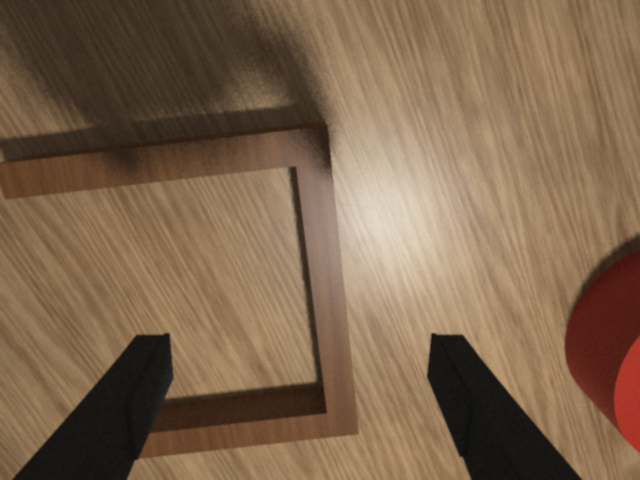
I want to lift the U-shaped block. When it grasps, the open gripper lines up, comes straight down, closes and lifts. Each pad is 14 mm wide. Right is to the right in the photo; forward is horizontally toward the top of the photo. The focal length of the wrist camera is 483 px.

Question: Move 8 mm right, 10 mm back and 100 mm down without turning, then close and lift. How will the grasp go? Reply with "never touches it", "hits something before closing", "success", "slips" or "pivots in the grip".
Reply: never touches it

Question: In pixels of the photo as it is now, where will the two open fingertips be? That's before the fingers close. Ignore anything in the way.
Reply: (246, 258) and (392, 259)

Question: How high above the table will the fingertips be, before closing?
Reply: 33 mm

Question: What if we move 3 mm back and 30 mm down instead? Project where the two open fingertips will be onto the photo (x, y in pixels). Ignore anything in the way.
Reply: (196, 313) and (405, 313)

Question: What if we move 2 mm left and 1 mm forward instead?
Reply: (165, 353) and (422, 353)

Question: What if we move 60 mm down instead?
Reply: (212, 270) and (391, 271)
